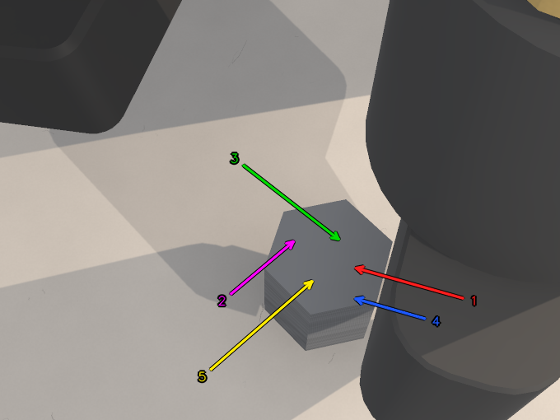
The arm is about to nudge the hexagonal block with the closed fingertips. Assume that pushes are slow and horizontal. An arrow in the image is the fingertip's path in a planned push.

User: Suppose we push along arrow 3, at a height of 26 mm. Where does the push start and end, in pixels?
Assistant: From (243, 165) to (338, 239)

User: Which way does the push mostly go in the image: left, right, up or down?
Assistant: right

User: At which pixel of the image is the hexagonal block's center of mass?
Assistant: (325, 277)

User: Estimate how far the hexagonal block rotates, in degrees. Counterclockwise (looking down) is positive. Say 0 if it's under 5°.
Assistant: -24
